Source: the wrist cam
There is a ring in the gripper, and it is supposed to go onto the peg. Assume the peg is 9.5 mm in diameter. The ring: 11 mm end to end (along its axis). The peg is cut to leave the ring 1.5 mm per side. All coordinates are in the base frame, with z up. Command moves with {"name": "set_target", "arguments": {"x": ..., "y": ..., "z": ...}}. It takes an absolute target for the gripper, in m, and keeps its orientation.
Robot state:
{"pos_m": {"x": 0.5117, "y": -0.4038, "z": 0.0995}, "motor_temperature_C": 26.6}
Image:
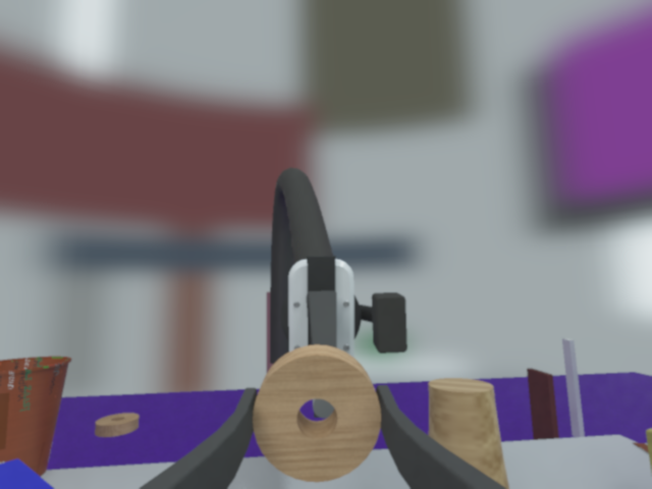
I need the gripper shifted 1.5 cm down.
{"name": "set_target", "arguments": {"x": 0.5117, "y": -0.4038, "z": 0.0845}}
